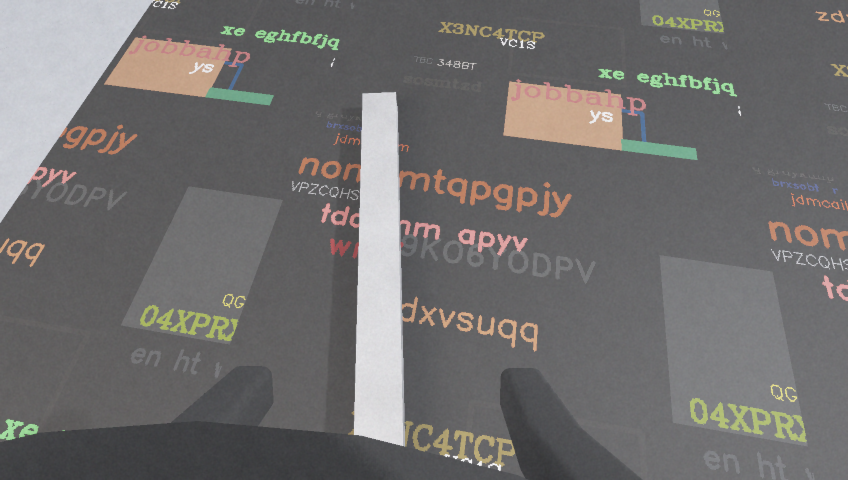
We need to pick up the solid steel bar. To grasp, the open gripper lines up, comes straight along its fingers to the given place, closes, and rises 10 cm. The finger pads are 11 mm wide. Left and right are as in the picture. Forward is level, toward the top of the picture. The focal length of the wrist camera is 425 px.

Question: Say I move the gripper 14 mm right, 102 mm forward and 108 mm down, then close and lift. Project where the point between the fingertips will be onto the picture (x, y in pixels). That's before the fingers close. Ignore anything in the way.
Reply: [433, 225]

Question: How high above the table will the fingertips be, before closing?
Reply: 12 mm

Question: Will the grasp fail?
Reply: Yes.
